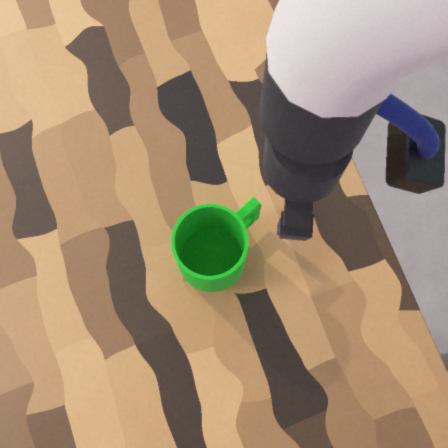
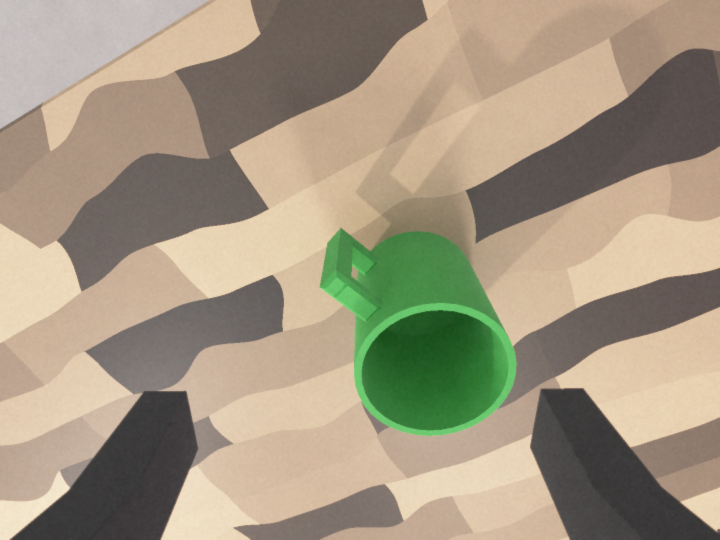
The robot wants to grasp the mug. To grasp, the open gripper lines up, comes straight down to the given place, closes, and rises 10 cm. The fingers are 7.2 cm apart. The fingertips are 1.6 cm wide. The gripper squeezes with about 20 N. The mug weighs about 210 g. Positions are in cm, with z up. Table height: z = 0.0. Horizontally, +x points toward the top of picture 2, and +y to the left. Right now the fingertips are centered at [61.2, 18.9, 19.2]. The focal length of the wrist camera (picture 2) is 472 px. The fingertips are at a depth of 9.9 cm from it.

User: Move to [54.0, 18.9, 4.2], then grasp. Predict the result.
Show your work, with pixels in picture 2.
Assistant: Open fingertips: [297, 331] and [424, 330]
Their height above the table: 4.2 cm
Way in: clear.
The fingers overlap it by 4.8 cm from their tips.
Width at the pads: 0.6 cm
Once gripped, the pads press on it about 10° from head-on.
Weight: about 210 g
Center of mass: [413, 311], 3.2 cm horizontally from the middle of where it's gripped
The pads can hold that.
Answer: It's held firmly, and lifts cleanly.

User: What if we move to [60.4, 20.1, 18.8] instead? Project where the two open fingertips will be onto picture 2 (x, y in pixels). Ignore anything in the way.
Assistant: [149, 434] and [470, 432]

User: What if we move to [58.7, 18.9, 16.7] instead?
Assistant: [234, 427] and [491, 425]

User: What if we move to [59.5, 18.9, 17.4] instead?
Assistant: [225, 421] and [501, 419]

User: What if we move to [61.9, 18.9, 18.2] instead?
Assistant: [202, 363] and [525, 361]

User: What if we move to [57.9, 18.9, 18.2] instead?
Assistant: [224, 492] and [501, 490]
